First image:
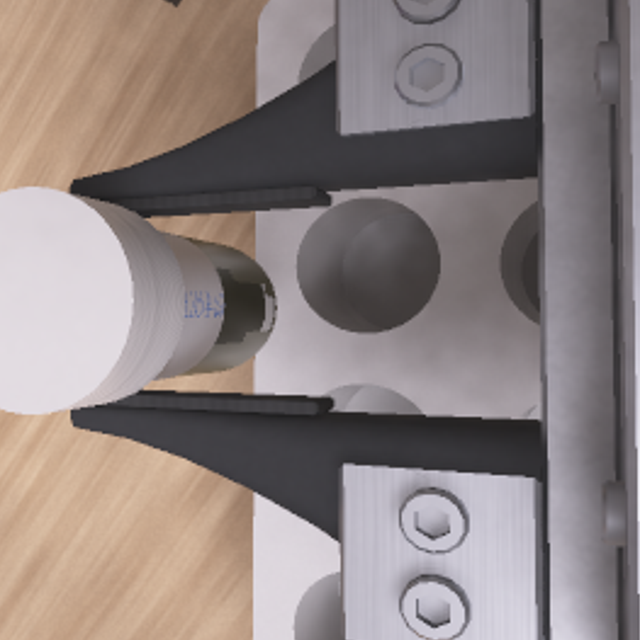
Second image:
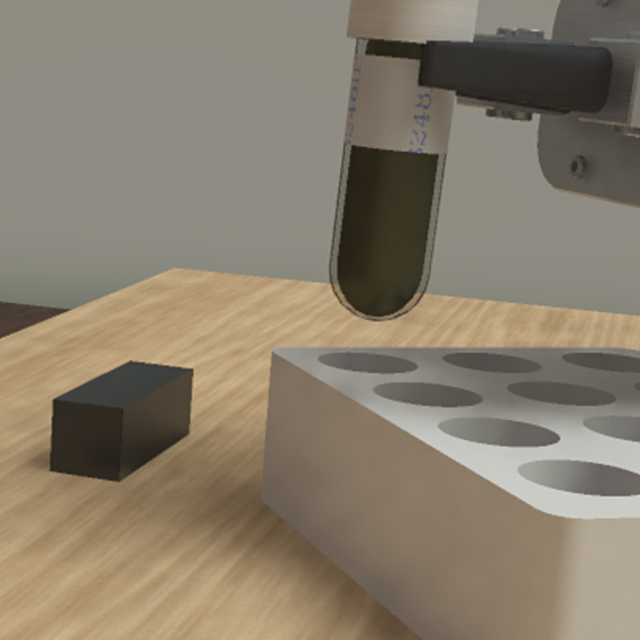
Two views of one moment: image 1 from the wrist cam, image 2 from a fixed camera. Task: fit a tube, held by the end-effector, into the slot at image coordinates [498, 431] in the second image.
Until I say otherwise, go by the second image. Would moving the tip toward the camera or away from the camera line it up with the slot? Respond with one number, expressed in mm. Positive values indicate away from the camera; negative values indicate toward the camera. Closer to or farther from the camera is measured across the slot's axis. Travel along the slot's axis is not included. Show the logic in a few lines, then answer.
The second image: tip at (373, 319), slot at (498, 431)
The first image: tip at (228, 308), slot at (364, 452)
Let g be the gap along the axis, d the offset away from the second image's camera, and s the offset to the right in the second image
s ≈ -25.8 mm
In the second image it looks 19.2 mm out along the axis: 0.97 g + 0.23 d + 0.01 s = 19.2
In the first image it looks 7.6 mm out along the axis: 0.25 g - 0.8 d - 0.54 s = 7.6
Solving: g = 16.9 mm, d = 13.2 mm
Answer: -13.2

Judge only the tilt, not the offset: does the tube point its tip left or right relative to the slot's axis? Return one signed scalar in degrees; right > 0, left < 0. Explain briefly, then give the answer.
Tip at (373, 319)
50 mm back along its center line: (406, 60)
If it were straight, that would be at (396, 59)
The difference has a component of 9.9 px right
At about 5.32 px/mm, that's 9.9 / 5.32 = 1.9 mm
Its back end leans asin(1.9 / 50) = 2° that way, so its tip points left
Answer: -2

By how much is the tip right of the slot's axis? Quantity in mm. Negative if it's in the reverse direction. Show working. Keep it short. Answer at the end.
Tip at (373, 319), slot at (498, 431)
Gap along the axis ≈ 16.9 mm
Pushed straight in, it lands at (365, 403)
Its miss has a component of 135.3 px left
Scale that way ≈ 5.25 px/mm
Offset = 135.3 / 5.25 = 25.8 mm
Answer: -25.8

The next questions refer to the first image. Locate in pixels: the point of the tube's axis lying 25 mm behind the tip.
(173, 306)

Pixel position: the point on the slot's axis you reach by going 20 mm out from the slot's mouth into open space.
(332, 466)

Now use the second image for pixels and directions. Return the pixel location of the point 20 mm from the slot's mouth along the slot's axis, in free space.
(510, 327)

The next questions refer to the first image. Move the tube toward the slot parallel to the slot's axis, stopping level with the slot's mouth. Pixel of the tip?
(262, 309)
